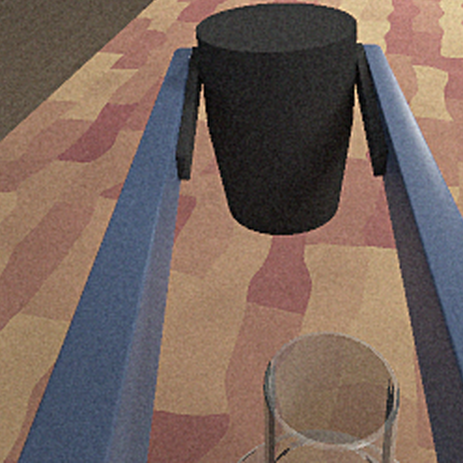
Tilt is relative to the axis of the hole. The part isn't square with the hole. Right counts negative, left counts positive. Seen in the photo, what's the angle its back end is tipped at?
3°

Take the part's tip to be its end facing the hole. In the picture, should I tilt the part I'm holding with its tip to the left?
Yes

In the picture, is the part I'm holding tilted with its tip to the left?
No

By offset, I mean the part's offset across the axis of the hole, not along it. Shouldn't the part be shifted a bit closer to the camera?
No

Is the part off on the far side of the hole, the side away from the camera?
No

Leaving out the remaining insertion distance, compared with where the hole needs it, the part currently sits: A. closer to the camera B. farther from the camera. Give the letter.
A

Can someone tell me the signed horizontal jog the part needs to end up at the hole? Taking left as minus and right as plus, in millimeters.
+12.5 mm

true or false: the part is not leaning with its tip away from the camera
true
